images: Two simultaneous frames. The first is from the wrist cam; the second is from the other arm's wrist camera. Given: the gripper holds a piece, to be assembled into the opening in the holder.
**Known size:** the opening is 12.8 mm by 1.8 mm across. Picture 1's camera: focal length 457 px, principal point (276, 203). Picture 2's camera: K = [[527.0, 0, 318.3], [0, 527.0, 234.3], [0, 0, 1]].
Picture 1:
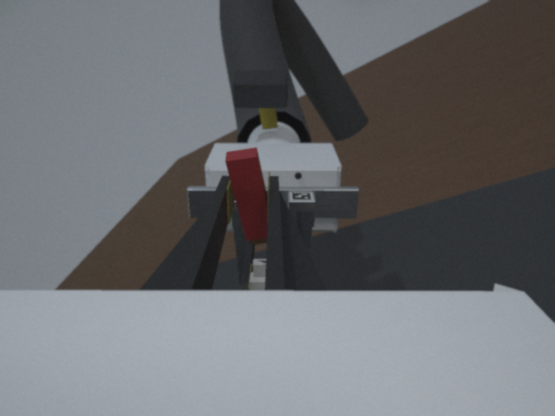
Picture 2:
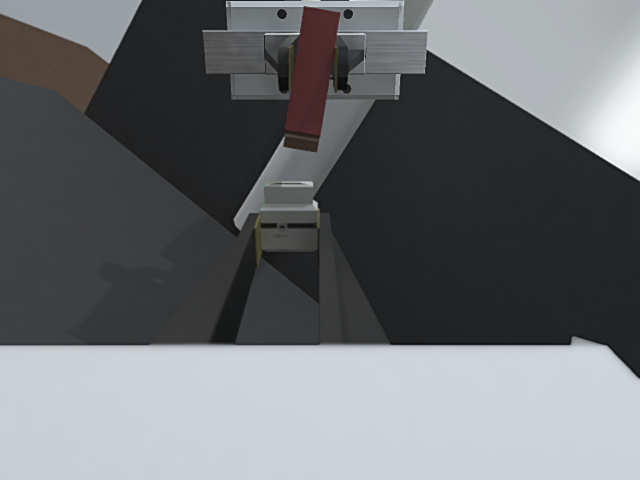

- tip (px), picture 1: (262, 242)
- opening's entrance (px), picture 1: (271, 261)
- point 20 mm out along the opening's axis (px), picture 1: (271, 220)
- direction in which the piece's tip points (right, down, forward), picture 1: [0.16, 0.79, 0.59]
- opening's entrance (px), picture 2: (288, 183)
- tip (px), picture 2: (300, 149)
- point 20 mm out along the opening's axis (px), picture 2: (287, 123)
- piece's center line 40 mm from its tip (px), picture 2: (319, 28)
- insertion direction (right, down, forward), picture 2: [0.00, 0.93, 0.37]
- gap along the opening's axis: 11 mm
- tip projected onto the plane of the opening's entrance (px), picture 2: (300, 181)
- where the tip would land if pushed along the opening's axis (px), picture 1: (262, 264)
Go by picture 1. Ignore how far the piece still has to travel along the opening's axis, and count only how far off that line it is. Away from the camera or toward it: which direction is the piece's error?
Toward the camera.
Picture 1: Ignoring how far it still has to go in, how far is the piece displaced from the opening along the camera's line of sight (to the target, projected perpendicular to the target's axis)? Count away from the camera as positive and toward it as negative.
-3 mm
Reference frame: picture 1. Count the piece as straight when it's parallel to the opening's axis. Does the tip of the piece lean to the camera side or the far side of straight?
It leans to the far side, by 16.1°.
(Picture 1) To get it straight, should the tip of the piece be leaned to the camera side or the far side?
Lean it 16.1° to the camera side.
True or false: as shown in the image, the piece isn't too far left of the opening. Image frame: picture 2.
True
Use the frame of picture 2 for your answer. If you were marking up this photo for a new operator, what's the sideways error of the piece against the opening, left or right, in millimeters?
Right, 4 mm
